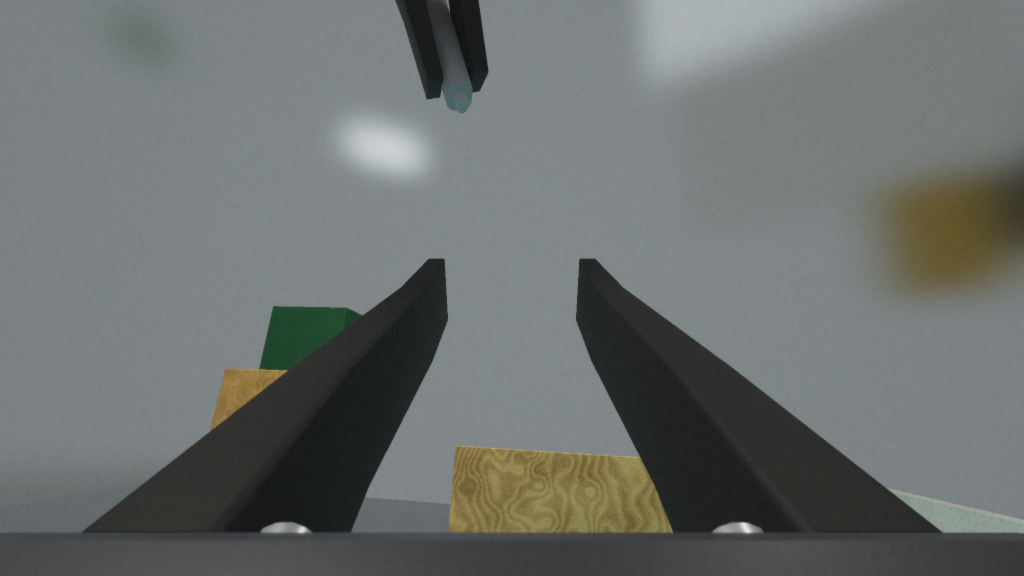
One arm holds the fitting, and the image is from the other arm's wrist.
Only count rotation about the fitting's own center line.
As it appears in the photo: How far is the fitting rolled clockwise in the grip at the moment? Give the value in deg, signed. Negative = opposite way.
+7
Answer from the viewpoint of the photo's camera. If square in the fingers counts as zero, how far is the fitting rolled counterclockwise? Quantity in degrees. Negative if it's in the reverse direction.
-7
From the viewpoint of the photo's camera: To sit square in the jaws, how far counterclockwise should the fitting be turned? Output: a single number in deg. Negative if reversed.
+7
